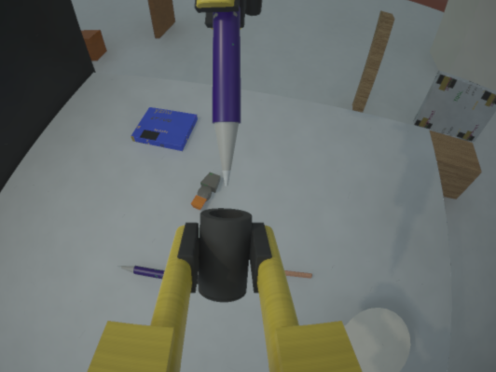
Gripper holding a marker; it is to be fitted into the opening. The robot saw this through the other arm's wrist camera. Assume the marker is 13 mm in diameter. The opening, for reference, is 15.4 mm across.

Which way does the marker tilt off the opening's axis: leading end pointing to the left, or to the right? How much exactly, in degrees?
3° right
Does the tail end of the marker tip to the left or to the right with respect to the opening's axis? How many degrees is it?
3° left
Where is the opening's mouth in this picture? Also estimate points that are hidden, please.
(226, 213)
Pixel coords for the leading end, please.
(226, 185)
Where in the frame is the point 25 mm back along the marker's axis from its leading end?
(226, 130)
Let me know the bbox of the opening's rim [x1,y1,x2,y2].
[209, 209, 243, 218]
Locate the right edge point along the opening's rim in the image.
(243, 214)
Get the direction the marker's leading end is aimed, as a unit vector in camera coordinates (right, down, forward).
[0.00, 1.00, 0.02]
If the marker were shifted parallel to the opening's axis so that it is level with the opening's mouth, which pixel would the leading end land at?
(225, 211)
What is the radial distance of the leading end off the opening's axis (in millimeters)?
4.3
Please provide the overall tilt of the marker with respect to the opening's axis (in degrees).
3
